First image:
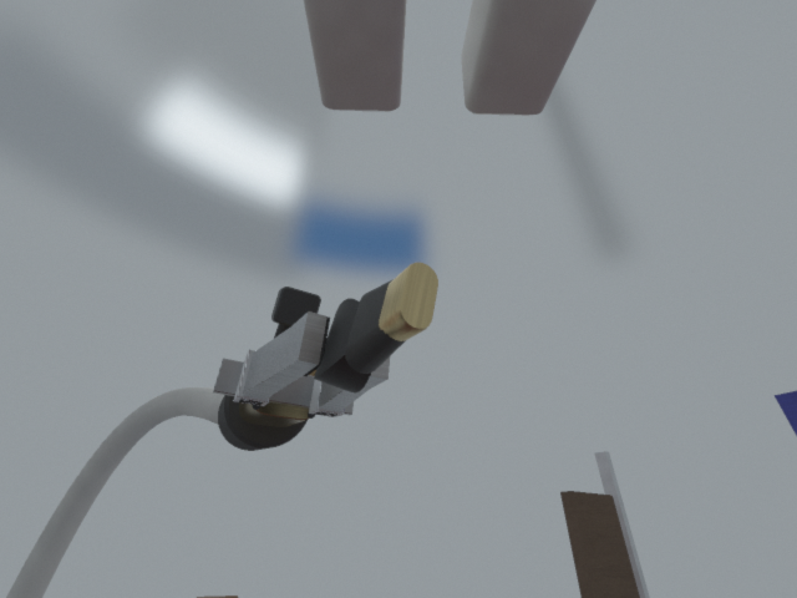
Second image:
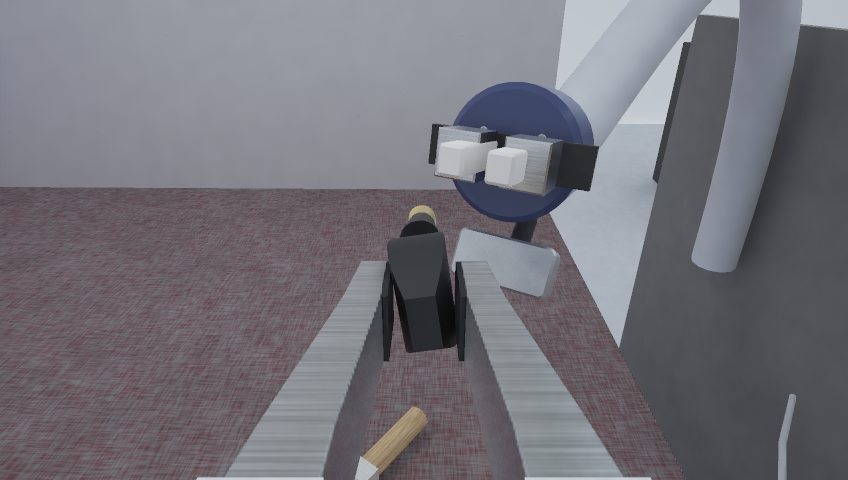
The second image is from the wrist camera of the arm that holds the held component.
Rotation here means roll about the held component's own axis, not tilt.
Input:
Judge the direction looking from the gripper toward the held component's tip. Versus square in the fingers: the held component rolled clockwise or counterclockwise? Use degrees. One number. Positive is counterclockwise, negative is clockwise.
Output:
8
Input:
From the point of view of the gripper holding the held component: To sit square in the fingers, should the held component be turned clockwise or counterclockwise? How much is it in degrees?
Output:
Clockwise, 8°
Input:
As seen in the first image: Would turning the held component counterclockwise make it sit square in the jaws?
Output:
Yes
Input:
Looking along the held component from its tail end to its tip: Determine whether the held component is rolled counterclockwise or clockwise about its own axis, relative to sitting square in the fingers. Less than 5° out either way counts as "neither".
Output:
Counterclockwise
